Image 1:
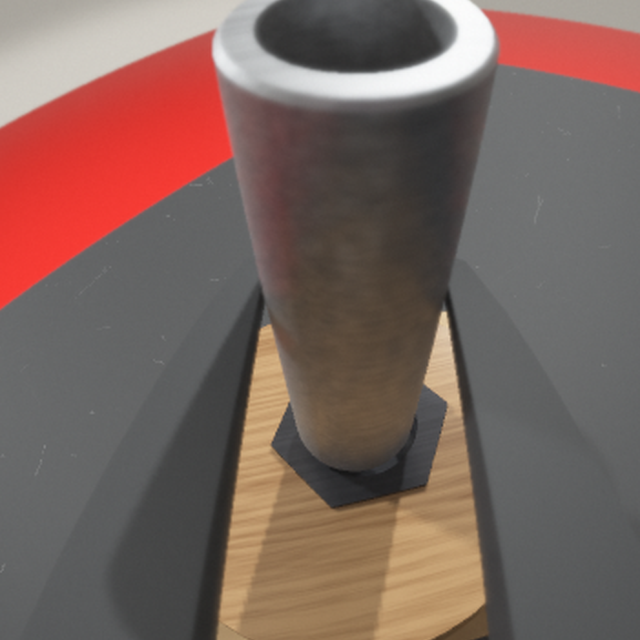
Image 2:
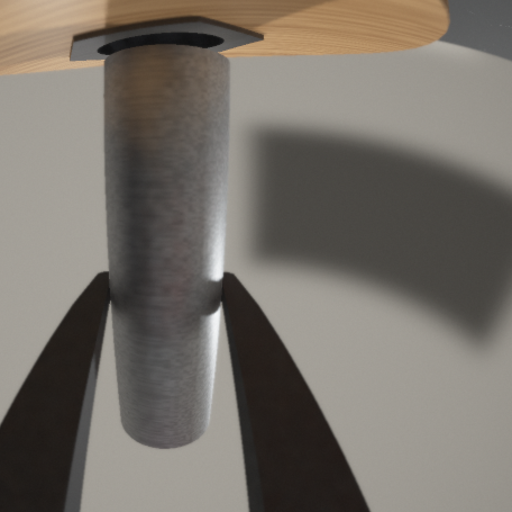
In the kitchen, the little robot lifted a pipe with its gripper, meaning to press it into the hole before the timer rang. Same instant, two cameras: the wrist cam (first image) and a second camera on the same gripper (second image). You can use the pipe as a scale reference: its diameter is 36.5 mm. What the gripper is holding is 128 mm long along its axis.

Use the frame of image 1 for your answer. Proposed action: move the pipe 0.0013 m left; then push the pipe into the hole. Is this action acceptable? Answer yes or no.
No. That move goes the wrong way. Swing the pipe's rear end 4° left and 9° farther from the camera, pivoting on its tip. Shift the pipe 0.0013 m right. Then guide it straight in.
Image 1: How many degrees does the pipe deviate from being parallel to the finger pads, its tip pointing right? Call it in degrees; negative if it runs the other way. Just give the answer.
0
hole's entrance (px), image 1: (360, 424)
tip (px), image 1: (354, 415)
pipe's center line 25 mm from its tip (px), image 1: (354, 381)
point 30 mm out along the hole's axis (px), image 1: (351, 371)
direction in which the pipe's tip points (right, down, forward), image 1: [0.00, 0.55, 0.83]
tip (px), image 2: (166, 63)
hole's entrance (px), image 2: (160, 45)
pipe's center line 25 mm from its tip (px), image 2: (166, 143)
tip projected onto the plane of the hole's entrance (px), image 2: (165, 44)
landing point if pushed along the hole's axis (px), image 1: (355, 424)
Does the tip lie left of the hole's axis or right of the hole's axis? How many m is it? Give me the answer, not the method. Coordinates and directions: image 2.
0.0014 m right
